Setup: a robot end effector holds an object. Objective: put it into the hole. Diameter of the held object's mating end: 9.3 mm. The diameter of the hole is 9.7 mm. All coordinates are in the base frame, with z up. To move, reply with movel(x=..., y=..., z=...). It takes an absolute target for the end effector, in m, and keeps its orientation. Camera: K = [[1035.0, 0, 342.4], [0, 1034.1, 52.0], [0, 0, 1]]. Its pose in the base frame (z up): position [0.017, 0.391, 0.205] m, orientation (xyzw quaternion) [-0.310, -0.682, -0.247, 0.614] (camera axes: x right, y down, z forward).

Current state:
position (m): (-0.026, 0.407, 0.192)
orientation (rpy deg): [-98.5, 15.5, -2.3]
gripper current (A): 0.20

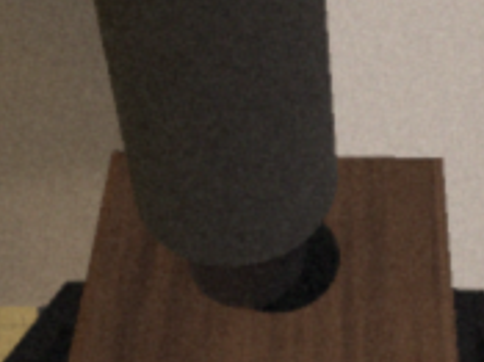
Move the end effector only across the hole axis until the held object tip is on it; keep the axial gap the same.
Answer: movel(x=-0.026, y=0.407, z=0.194)
